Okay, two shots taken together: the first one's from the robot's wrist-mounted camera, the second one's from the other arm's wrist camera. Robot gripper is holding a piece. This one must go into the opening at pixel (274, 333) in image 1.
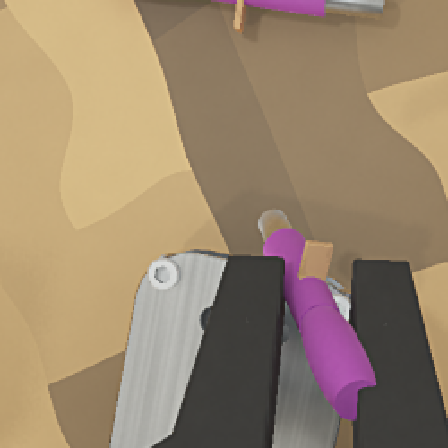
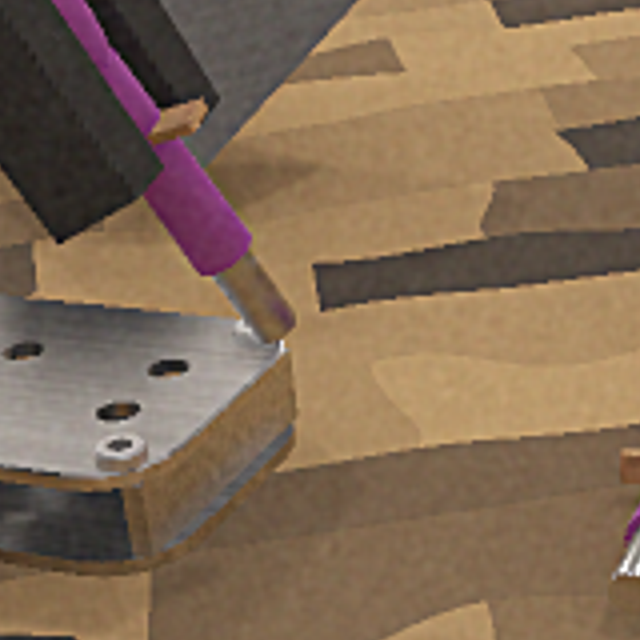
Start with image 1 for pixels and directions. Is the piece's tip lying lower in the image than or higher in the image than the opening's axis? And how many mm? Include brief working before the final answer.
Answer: Tip at (272, 222), opening at (274, 333)
Gap along the axis ≈ 12.2 mm
Pushed straight in, it lands at (279, 221)
Its miss has a component of 111.6 px up in the image
Scale that way ≈ 4.8 px/mm
Offset = 111.6 / 4.8 = 23.2 mm
Final answer: 23.2 mm higher
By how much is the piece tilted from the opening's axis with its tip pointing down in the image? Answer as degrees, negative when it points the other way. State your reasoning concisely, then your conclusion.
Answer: Tip at (272, 222)
50 mm back along its center line: (339, 361)
If it were straight, that would be at (229, 228)
The difference has a component of 137.3 px down in the image
At about 7.57 px/mm, that's 137.3 / 7.57 = 18.1 mm
Its back end leans asin(18.1 / 50) = 21° that way, so its tip points up in the image
Final answer: -21
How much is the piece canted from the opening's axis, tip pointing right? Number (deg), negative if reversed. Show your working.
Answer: Tip at (272, 222)
50 mm back along its center line: (339, 361)
If it were straight, that would be at (229, 228)
The difference has a component of 104.5 px right
At about 7.6 px/mm, that's 104.5 / 7.6 = 13.8 mm
Its back end leans asin(13.8 / 50) = 16° that way, so its tip points left
Final answer: -16
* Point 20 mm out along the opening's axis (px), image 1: (263, 350)
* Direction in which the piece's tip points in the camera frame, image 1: [-0.25, -0.47, 0.85]
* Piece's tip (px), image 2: (278, 327)
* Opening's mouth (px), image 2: (118, 411)
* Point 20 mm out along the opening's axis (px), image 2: (91, 263)
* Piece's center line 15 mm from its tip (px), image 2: (210, 235)
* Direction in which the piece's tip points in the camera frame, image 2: [0.49, 0.58, 0.65]
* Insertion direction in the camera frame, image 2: [0.09, 0.81, 0.58]
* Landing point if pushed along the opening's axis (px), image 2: (289, 418)
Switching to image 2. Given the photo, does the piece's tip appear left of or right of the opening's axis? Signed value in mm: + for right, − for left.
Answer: 21.3
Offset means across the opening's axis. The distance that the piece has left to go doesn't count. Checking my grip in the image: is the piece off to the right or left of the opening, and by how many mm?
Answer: Right, 21.3 mm
